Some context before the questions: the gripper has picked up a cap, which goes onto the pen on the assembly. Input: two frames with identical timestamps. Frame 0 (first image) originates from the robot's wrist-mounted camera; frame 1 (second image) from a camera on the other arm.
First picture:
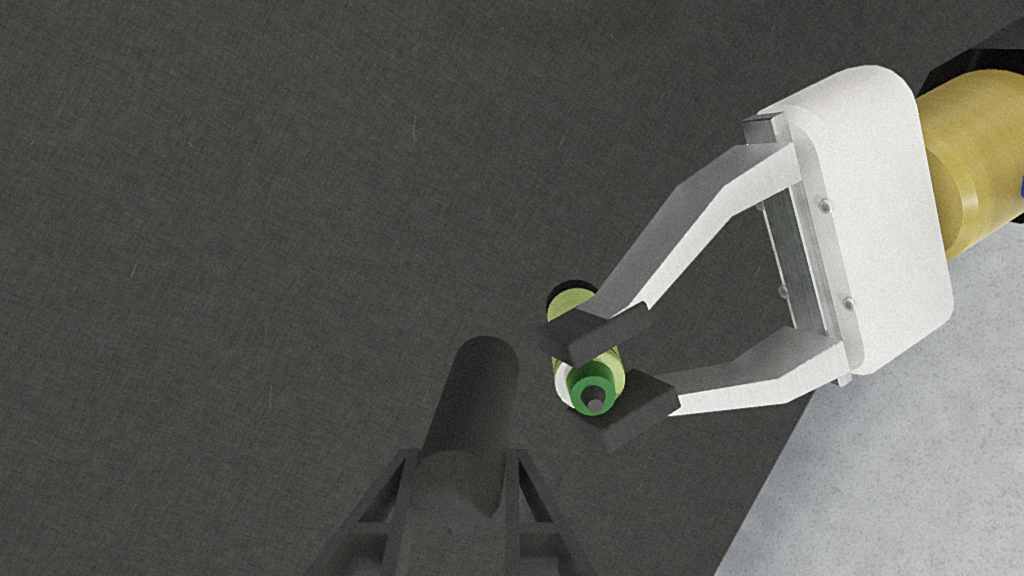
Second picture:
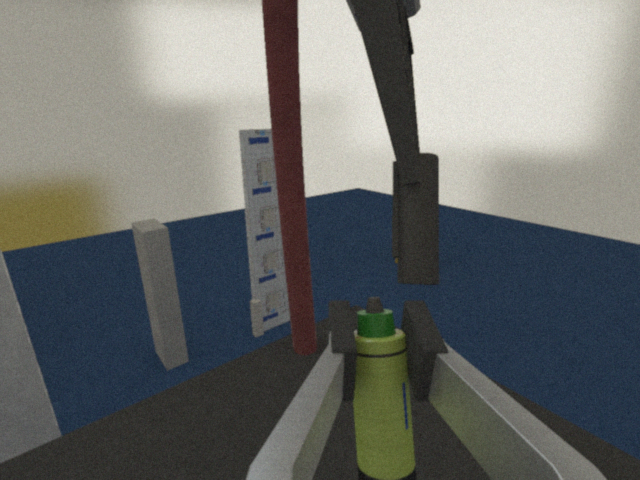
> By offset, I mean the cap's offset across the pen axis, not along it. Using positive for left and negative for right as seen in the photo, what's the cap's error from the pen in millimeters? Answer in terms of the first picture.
+28 mm
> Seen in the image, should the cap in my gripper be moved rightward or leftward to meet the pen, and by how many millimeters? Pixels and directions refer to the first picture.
Rightward, 28 mm
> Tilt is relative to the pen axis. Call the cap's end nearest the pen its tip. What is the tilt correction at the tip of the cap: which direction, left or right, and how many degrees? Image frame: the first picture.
Left, 3.7°
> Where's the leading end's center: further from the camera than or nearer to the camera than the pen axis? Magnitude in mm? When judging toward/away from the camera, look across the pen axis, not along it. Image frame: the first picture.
Nearer, 16 mm
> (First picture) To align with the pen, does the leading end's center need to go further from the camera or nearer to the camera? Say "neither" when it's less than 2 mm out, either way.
Further
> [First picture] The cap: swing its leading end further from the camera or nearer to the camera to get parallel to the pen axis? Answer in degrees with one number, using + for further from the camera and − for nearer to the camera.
-4.3
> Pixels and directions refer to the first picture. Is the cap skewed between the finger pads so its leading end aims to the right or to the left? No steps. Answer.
Right
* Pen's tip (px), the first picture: x=595, y=406
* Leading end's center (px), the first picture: x=486, y=365
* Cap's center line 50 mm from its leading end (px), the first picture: x=459, y=474
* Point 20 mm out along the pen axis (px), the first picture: x=604, y=450
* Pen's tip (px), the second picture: x=373, y=297
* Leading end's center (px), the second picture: x=418, y=283
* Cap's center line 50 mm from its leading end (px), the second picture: x=418, y=170
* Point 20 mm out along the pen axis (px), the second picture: x=369, y=243
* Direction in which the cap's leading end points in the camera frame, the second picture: [-0.02, 1.00, -0.07]
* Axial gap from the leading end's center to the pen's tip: 2 mm
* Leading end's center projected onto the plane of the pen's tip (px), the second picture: x=418, y=287
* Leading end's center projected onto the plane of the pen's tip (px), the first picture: x=486, y=362
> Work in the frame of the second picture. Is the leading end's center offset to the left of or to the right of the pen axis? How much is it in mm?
Right, 18 mm
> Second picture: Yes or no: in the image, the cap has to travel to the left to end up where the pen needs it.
Yes
